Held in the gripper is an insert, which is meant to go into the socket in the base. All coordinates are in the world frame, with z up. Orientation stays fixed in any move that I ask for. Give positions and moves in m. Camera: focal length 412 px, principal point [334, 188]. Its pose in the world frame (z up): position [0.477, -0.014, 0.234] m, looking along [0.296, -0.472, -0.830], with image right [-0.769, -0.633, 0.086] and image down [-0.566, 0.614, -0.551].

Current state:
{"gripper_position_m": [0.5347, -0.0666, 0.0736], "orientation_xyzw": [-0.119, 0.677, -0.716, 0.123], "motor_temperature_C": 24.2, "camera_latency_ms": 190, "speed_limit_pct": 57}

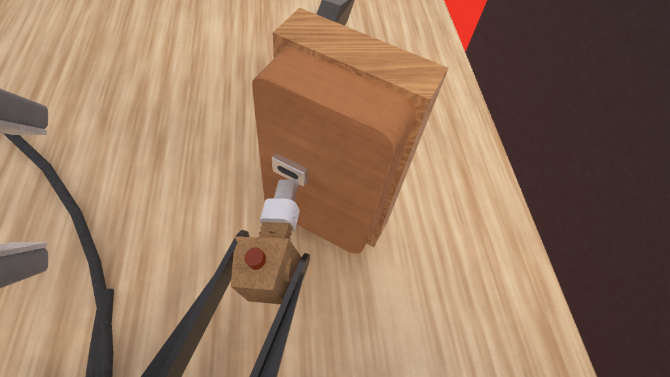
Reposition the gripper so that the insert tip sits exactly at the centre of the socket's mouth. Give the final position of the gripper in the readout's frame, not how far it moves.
[0.5383, -0.0699, 0.0741]
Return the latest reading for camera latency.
190 ms
